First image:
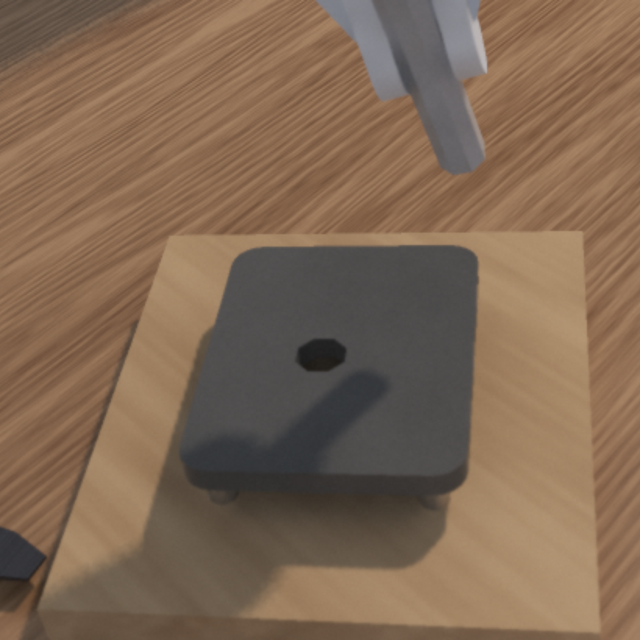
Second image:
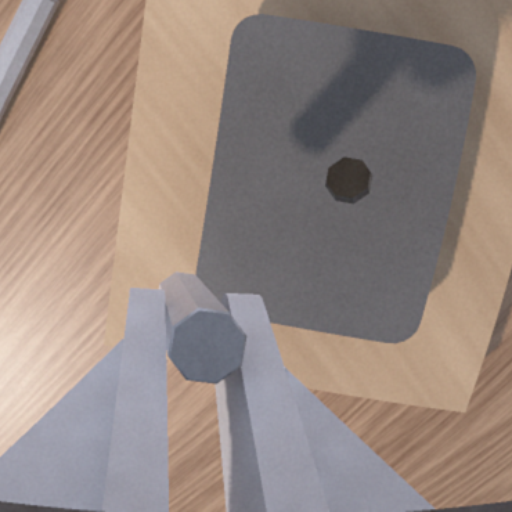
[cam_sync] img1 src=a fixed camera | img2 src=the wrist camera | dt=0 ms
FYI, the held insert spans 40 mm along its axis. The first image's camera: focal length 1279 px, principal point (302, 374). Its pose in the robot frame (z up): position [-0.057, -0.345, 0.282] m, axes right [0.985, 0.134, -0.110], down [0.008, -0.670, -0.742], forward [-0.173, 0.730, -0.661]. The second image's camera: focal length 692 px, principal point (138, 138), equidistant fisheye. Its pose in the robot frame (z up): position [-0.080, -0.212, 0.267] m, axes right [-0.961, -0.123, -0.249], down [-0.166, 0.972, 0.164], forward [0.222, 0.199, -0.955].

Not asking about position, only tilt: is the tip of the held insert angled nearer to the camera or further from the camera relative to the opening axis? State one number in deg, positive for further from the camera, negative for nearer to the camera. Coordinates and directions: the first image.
16

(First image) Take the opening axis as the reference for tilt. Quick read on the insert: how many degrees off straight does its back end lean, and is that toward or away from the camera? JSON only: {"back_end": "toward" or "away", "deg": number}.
{"back_end": "toward", "deg": 16}

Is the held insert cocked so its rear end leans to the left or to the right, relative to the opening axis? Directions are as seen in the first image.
Left

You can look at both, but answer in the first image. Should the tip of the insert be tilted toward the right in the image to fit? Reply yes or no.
no

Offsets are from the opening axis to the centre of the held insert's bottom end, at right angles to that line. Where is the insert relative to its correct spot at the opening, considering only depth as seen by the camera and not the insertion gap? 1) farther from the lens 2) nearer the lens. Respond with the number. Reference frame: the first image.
1

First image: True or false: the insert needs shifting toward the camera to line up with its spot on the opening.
True
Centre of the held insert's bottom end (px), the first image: (462, 156)
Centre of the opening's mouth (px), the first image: (321, 354)
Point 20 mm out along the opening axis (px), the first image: (308, 259)
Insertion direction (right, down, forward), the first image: [0.11, 0.74, 0.66]
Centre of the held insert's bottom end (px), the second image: (181, 296)
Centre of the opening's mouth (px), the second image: (349, 180)
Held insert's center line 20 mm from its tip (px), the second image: (191, 315)
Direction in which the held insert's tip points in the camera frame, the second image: [0.00, 0.10, 0.99]
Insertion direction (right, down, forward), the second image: [0.25, -0.16, 0.95]
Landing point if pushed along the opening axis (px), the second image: (209, 240)
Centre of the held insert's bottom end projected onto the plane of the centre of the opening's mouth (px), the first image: (467, 294)

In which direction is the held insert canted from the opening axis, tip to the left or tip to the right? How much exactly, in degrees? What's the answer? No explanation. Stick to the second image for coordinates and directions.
Left, 11°

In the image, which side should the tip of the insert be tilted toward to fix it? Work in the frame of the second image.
Right
